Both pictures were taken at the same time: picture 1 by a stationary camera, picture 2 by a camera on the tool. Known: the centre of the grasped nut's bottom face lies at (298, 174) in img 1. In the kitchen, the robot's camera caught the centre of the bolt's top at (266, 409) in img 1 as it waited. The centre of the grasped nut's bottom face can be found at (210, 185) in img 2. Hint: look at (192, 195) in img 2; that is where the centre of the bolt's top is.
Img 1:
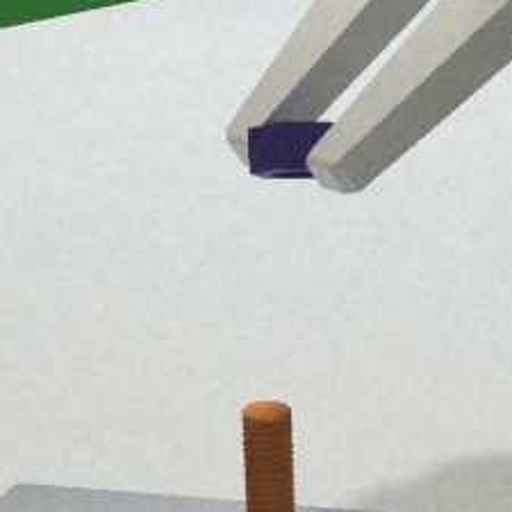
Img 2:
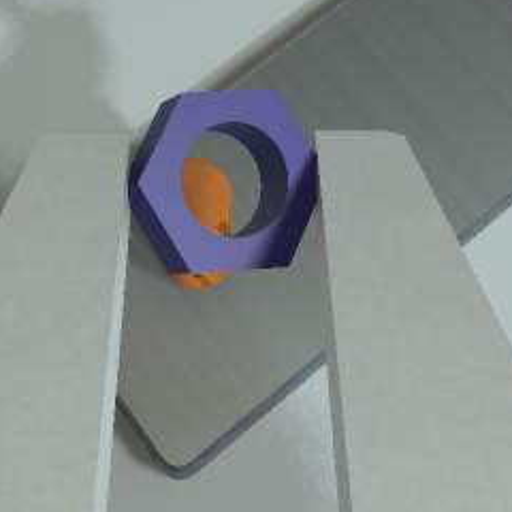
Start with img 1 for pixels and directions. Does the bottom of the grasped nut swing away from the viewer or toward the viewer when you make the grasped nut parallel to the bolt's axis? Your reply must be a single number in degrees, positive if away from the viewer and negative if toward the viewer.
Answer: 21

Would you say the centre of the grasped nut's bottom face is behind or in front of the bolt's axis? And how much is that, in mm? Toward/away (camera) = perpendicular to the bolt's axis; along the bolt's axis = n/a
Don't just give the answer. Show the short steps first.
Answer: Img 1: bottom at (298, 174), bolt at (266, 409)
Img 2: bottom at (210, 185), bolt at (192, 195)
Let g be the gap along the axis, d the offset away from img 1's camera, and s the offset to the right in img 1
s ≈ 6.1 mm
In img 1 it looks 34.6 mm out along the axis: 0.93 g + 0.37 d = 34.6
In img 2 it looks 1.4 mm across the axis (right is positive): 0.76 d - 0.65 s = 1.4
Solving: g = 34.4 mm, d = 7.1 mm
=> 7.1 mm behind

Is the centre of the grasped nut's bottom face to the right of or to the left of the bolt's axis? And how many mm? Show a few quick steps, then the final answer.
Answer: Bottom at (298, 174), bolt at (266, 409)
Gap along the axis ≈ 34.4 mm
Pushed straight on, it lands at (305, 390)
Its miss has a component of 39.5 px to the right
Scale that way ≈ 6.46 px/mm
Offset = 39.5 / 6.46 = 6.1 mm
=> 6.1 mm right
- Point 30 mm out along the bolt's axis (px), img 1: (258, 218)
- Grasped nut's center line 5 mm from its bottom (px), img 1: (297, 140)
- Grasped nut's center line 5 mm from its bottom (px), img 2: (228, 180)
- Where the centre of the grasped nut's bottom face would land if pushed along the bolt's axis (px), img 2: (213, 289)
